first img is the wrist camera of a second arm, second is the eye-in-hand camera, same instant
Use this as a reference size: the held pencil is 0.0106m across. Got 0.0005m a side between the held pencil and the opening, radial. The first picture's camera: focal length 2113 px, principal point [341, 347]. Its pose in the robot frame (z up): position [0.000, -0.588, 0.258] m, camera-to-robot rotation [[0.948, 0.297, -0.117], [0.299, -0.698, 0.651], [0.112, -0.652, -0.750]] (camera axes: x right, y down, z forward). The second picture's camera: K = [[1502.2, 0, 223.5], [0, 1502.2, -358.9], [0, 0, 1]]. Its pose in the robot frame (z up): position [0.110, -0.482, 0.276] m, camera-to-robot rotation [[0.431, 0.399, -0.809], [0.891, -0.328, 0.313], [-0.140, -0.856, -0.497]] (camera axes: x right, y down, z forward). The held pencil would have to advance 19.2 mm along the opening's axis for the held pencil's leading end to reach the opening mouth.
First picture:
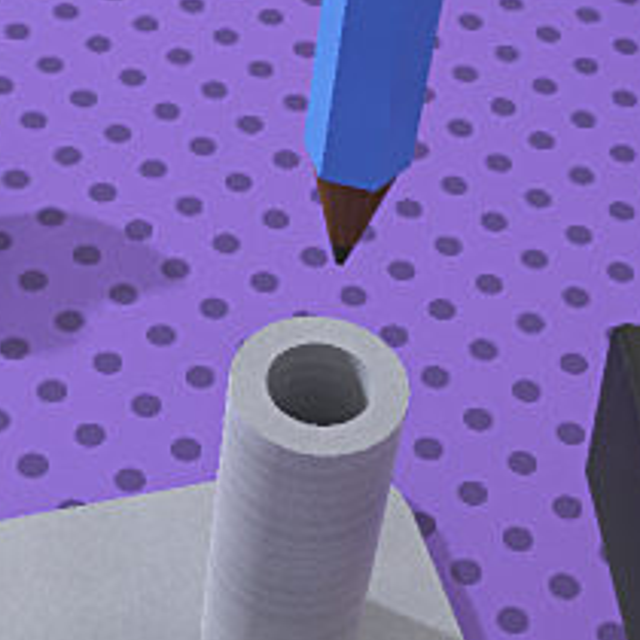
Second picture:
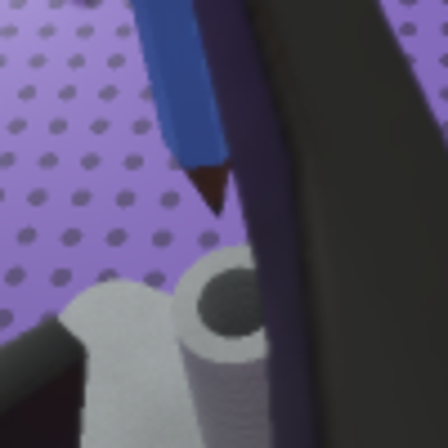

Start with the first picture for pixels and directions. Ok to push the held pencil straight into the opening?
Yes. It's lined up and straight, so push it straight in.
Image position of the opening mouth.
[319, 383]
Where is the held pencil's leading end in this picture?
[339, 261]
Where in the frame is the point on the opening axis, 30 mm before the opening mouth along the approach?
[352, 184]
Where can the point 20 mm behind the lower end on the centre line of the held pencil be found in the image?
[363, 114]
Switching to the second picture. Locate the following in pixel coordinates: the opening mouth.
[236, 302]
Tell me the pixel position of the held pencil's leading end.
[218, 214]
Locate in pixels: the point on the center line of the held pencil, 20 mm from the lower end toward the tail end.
[196, 113]
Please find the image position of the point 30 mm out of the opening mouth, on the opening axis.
[206, 160]
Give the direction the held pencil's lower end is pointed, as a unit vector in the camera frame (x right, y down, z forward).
[0.14, 0.86, 0.50]
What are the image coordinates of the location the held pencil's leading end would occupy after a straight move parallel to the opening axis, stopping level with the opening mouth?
[237, 302]
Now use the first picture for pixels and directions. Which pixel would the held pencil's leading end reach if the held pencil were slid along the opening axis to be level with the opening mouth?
[319, 383]
